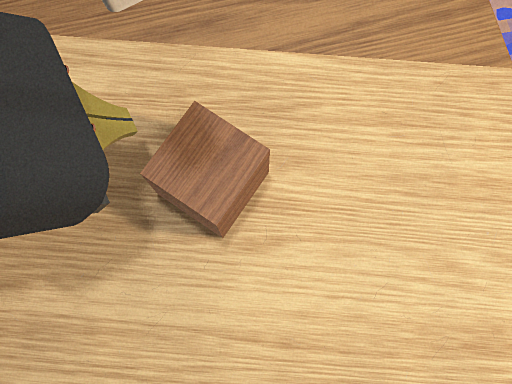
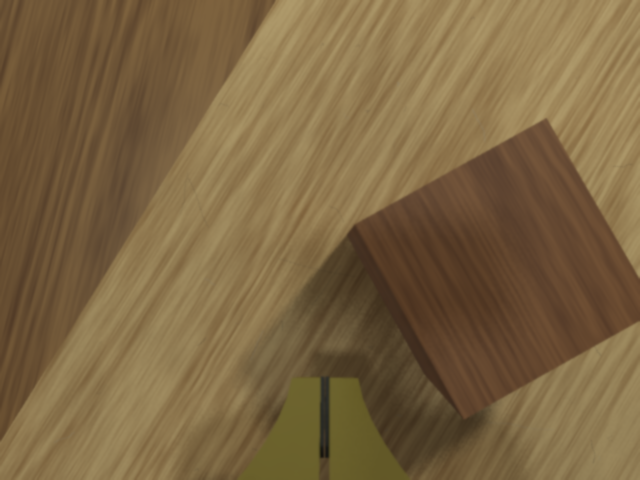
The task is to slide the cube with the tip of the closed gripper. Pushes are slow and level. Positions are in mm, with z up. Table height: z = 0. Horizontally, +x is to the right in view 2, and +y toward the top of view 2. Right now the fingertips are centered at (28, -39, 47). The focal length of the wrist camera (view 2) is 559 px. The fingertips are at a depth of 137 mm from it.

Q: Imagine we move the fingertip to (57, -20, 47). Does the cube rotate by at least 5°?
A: No.

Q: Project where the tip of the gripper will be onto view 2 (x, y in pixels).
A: (439, 305)

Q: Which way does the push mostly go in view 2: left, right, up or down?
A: right

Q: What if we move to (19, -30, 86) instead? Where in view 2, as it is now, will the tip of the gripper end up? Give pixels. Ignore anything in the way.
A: (273, 380)

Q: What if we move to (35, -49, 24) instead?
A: (347, 402)

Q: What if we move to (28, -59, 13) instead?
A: (325, 424)
